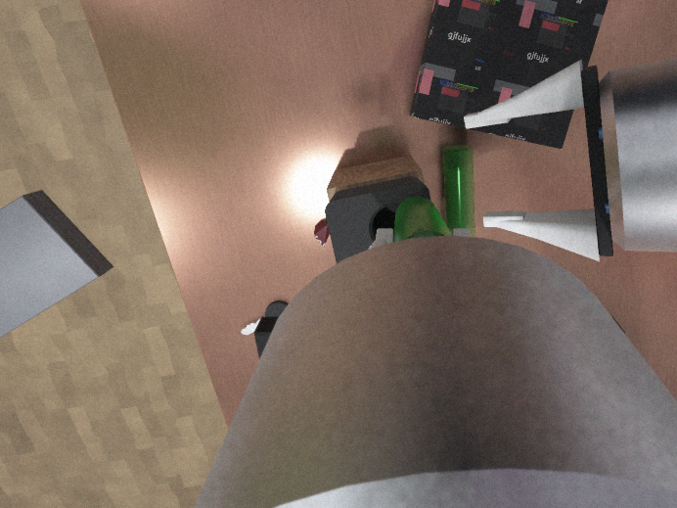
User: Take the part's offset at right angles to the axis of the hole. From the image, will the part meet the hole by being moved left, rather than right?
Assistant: Yes
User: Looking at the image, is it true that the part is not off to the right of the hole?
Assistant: No
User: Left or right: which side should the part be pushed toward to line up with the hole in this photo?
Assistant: left
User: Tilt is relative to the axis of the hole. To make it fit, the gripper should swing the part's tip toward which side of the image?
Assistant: Left
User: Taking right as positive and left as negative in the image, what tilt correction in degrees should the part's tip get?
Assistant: -4°
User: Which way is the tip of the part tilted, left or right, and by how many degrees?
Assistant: Right, 4 degrees
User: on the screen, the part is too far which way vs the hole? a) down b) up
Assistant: b
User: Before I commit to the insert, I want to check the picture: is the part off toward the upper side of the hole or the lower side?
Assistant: It's off toward the upper side in the picture.
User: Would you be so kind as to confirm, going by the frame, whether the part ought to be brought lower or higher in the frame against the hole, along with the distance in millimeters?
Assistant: Lower, 6.2 mm
